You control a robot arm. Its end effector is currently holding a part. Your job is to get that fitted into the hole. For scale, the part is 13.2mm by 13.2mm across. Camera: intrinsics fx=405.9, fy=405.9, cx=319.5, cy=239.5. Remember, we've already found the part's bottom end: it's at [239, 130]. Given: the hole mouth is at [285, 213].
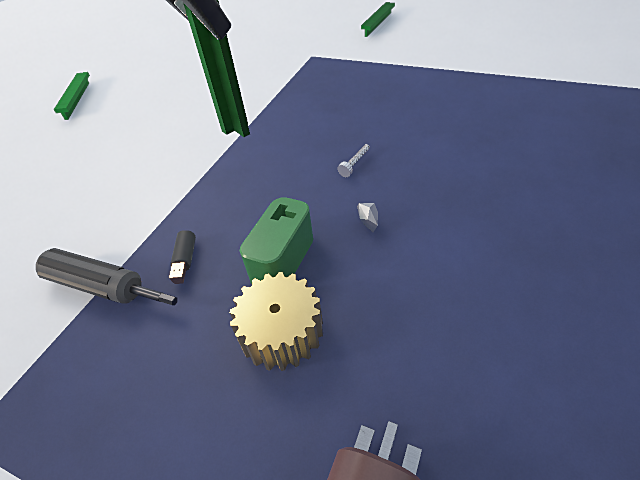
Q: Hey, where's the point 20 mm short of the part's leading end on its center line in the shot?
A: [230, 93]

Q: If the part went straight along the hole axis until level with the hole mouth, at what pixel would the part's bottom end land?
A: [264, 224]

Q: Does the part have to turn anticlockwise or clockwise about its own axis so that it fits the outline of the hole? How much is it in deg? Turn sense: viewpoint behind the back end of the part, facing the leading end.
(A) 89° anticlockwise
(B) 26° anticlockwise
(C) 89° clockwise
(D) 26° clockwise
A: B

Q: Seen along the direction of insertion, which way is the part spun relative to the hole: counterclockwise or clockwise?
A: It's spun clockwise.

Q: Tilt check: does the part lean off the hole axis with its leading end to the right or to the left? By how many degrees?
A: 0°

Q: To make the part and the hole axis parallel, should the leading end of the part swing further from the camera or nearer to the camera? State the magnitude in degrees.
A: 0°

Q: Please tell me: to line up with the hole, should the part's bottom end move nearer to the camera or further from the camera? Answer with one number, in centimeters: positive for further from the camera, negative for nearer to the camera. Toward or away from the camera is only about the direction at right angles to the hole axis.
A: 0.61

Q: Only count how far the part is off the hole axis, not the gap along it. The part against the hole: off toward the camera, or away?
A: toward the camera
